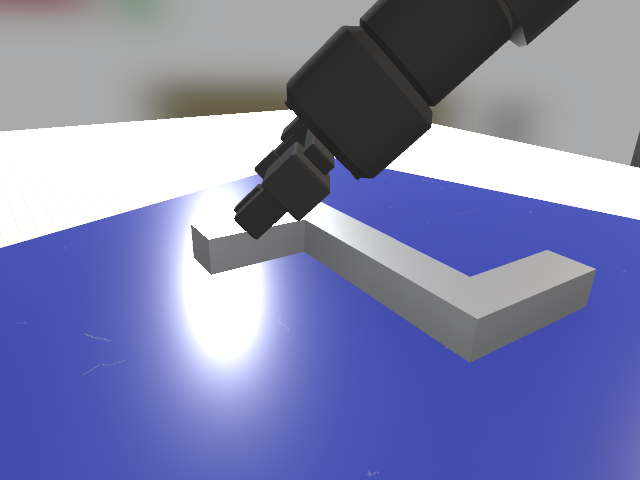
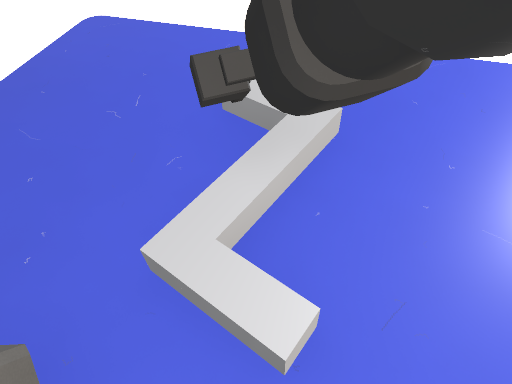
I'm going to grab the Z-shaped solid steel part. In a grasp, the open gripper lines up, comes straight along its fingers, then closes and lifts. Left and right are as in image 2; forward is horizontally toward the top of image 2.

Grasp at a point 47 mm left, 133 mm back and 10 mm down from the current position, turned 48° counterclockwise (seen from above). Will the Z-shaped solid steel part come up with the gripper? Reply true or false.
false
